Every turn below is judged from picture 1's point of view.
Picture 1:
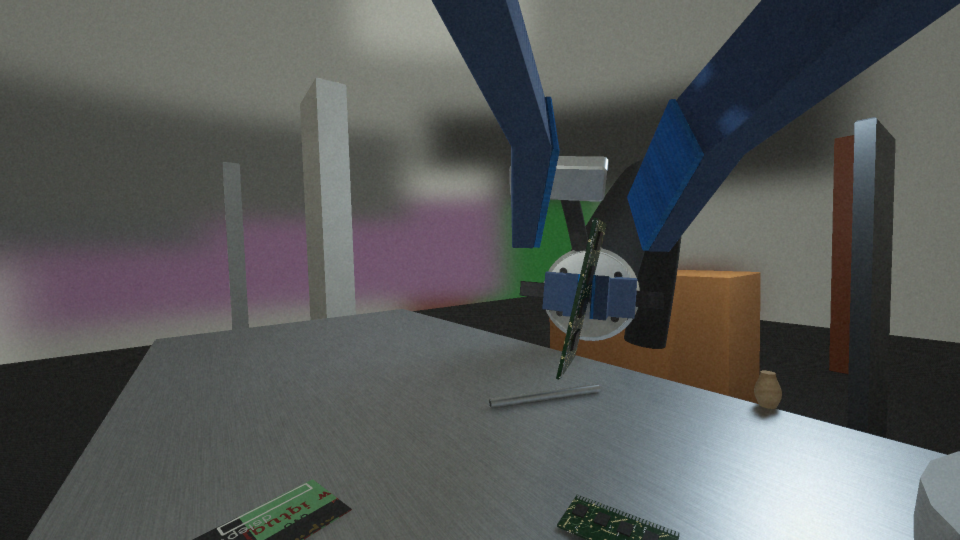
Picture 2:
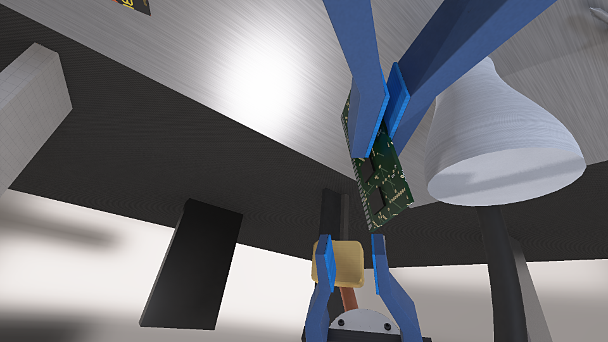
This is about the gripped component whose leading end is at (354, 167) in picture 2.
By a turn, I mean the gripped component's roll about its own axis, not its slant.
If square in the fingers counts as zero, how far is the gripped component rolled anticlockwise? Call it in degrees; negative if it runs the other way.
-9
